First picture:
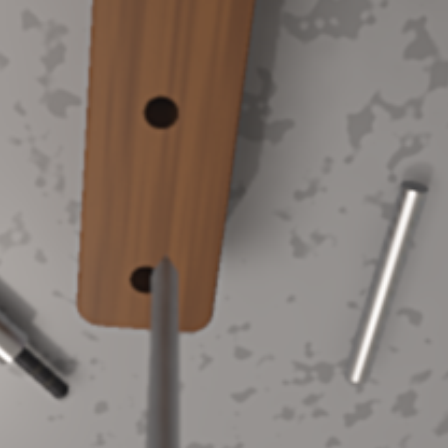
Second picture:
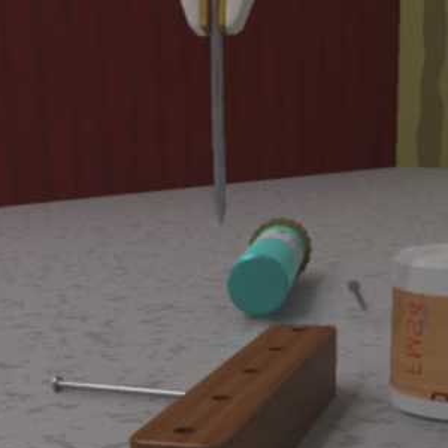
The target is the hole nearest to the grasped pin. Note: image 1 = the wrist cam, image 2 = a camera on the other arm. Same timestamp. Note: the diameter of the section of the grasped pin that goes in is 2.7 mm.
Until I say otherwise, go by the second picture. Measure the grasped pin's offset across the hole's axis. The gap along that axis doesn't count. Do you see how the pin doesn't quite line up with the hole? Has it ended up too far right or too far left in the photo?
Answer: It's ended up too far right.
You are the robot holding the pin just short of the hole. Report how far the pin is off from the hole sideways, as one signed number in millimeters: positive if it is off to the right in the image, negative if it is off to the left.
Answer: +1.0 mm
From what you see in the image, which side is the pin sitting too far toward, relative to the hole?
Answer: The right
